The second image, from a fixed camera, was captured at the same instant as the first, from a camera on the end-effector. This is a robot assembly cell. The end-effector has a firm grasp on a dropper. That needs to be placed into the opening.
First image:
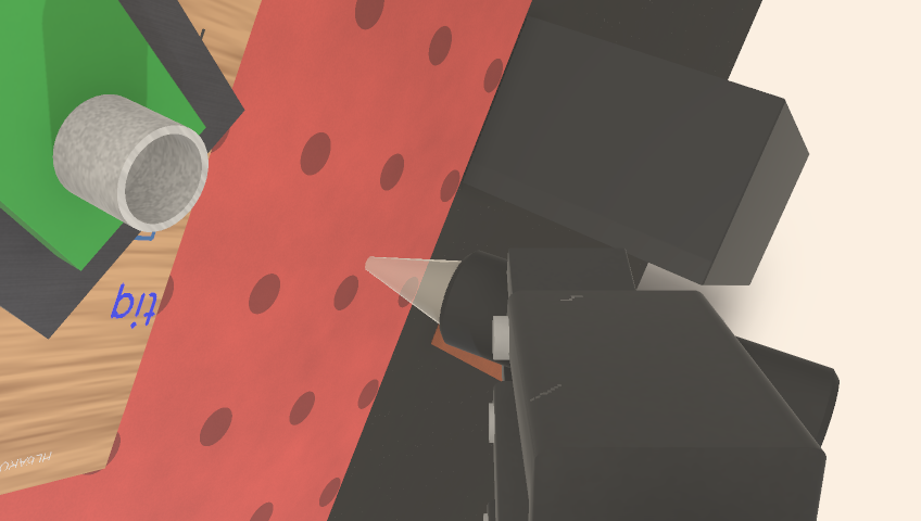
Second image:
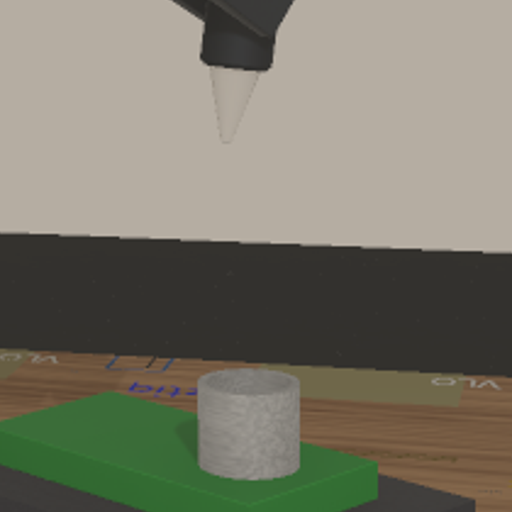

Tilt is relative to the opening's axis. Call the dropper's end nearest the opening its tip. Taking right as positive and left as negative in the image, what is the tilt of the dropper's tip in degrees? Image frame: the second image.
-7°

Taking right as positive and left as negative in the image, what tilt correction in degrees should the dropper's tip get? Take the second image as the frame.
7°

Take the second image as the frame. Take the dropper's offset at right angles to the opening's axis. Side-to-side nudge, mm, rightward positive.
4.6 mm

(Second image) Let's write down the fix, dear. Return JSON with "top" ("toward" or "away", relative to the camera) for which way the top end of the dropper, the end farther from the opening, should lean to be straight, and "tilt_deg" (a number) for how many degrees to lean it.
{"top": "toward", "tilt_deg": 4}

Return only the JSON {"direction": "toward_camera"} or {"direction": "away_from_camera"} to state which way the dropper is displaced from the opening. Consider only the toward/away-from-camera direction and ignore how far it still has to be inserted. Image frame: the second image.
{"direction": "away_from_camera"}

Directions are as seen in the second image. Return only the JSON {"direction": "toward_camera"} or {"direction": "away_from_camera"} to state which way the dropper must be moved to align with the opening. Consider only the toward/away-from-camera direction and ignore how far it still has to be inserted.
{"direction": "toward_camera"}

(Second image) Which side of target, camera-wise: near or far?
Far.
